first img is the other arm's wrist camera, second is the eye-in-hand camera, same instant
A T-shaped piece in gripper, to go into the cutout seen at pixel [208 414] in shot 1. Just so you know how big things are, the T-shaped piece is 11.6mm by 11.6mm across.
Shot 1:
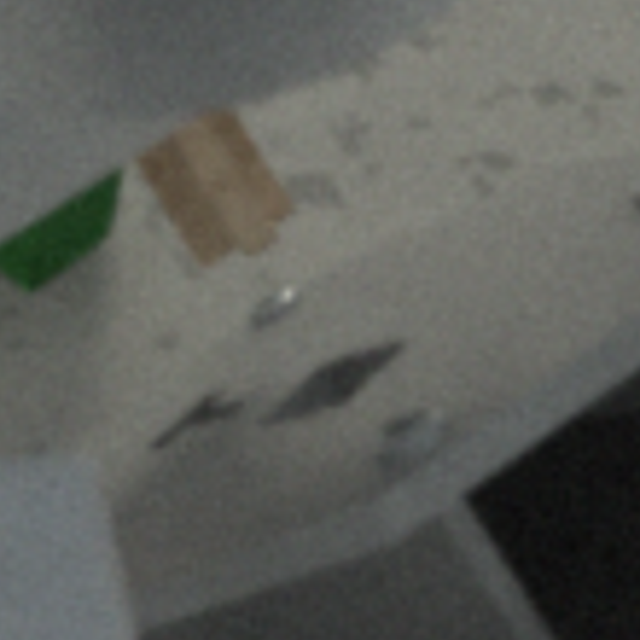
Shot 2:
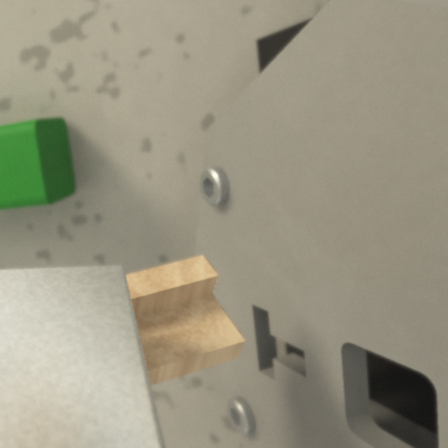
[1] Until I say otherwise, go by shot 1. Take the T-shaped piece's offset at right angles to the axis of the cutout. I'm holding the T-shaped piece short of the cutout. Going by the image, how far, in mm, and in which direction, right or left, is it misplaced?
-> 14 mm, right

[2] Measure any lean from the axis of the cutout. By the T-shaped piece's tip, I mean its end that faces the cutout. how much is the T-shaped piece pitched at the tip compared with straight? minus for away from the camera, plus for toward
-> -2°

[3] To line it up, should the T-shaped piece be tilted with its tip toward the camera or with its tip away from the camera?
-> Tilt it 2° with its tip toward the camera.
